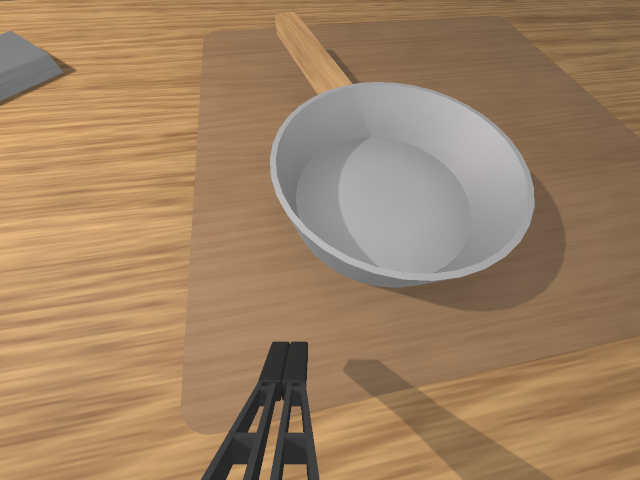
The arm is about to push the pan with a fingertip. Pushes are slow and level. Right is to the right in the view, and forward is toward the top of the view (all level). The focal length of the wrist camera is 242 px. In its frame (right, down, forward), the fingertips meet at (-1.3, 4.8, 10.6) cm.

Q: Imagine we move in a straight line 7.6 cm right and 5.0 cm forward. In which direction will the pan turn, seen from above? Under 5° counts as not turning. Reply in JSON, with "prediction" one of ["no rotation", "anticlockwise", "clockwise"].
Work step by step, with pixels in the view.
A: The push goes from (290, 349) to (435, 247).
In the view, it goes mostly right.
The center of mass is at (379, 177). Projected to the push's height, it's at (386, 157).
The push's line passes below the center of mass.
Pushing right, below the center of mass, turns it counterclockwise.
Answer: {"prediction": "anticlockwise"}

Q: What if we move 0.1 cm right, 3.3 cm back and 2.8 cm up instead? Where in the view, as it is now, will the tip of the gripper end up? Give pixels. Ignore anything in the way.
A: (280, 477)
